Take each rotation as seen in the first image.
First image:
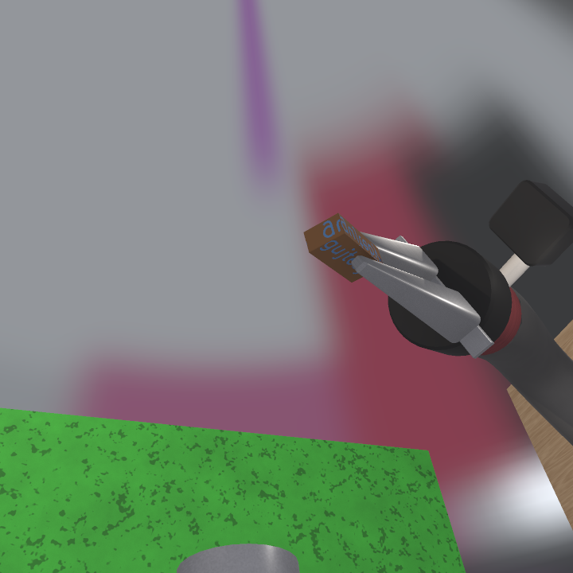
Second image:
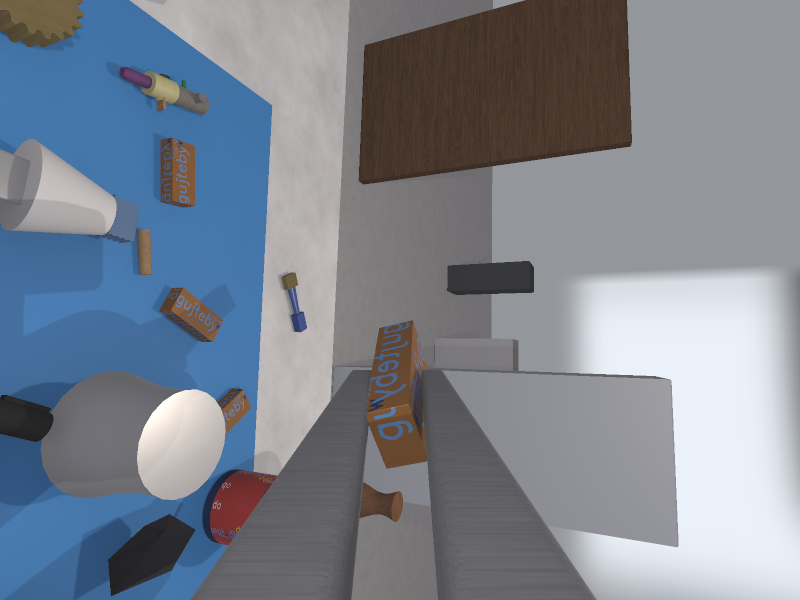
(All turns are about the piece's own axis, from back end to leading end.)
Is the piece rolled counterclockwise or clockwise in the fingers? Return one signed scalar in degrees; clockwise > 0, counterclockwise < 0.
16.4
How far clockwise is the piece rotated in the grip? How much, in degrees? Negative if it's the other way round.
16.4
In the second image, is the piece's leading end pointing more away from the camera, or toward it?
Away
